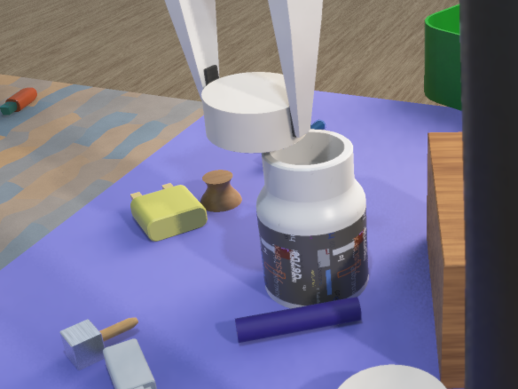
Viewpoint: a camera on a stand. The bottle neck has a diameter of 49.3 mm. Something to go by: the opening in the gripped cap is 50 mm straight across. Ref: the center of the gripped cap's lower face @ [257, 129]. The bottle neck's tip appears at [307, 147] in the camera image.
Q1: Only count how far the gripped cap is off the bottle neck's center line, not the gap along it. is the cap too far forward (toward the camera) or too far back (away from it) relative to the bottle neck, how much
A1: too far back, 8.9 mm
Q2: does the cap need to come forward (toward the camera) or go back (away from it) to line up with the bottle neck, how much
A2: forward, 8.9 mm
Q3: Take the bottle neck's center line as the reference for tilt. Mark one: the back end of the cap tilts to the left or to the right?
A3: right
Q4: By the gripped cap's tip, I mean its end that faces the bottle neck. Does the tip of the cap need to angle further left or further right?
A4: Further right
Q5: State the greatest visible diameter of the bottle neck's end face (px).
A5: 88 px
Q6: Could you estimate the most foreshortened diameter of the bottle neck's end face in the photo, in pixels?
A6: 39 px
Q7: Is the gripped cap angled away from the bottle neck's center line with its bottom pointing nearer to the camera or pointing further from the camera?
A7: Further
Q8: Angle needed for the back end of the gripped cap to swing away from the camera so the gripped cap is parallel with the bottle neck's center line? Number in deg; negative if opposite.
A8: 2
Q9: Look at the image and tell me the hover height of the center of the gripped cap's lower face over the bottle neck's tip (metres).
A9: 0.0088 m
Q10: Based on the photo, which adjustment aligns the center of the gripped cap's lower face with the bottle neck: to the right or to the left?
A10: Right
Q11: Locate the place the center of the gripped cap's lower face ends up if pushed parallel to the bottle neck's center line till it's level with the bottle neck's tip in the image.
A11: [258, 144]
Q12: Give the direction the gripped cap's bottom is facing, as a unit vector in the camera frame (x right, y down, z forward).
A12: [-0.03, 0.85, 0.52]
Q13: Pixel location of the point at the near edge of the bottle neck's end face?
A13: [310, 168]
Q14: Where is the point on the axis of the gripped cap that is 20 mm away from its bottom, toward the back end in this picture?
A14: [254, 95]
